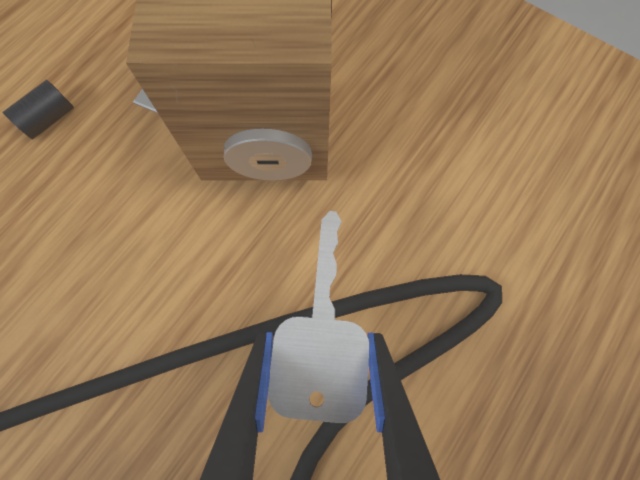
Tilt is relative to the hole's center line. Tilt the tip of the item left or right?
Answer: Left
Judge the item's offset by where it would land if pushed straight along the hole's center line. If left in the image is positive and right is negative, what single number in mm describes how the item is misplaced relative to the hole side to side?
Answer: -20.6 mm
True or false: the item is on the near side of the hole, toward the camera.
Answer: True
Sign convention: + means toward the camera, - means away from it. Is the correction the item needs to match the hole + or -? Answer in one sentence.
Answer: The correction is -.
